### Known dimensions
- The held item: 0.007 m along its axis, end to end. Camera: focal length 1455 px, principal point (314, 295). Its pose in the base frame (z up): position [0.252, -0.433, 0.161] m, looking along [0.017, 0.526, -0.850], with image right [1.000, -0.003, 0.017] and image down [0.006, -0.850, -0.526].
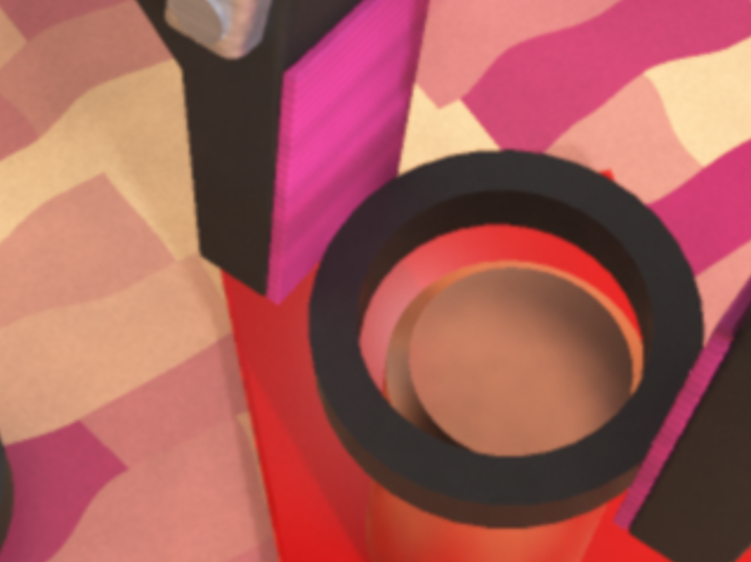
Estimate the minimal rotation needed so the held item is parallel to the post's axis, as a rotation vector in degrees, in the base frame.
[-5, 5, 0]

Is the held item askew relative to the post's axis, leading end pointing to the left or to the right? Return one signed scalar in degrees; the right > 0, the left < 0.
3

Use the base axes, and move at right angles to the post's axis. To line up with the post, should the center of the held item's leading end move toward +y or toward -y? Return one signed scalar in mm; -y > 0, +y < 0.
0.1

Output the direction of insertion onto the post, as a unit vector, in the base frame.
[0.00, 0.00, -1.00]

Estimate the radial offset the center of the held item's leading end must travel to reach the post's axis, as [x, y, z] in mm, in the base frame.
[2.2, -0.1, 0.0]

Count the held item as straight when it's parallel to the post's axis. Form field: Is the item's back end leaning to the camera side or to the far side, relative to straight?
The back end leans 7° to the camera side.

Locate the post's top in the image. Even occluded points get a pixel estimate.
(521, 361)

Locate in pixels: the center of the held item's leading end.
(500, 348)

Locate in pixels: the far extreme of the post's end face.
(544, 271)

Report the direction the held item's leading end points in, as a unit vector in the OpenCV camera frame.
[0.06, 0.44, 0.89]

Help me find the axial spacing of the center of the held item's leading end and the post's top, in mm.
2.2

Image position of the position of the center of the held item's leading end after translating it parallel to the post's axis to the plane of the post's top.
(497, 360)

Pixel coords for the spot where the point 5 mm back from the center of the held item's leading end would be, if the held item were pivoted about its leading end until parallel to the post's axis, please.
(507, 319)
